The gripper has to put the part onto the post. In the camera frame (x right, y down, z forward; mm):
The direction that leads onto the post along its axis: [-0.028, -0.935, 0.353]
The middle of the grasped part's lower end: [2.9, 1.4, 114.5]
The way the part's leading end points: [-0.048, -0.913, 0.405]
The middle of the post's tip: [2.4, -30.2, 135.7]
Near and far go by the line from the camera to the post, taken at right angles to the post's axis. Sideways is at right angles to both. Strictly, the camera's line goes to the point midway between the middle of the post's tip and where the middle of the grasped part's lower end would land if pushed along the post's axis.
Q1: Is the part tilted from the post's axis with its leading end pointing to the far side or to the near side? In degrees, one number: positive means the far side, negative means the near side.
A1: 3.2

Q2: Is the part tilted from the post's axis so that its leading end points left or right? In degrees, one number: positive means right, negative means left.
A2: -1.3

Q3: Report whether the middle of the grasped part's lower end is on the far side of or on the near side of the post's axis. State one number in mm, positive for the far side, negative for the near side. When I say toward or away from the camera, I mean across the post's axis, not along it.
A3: -9
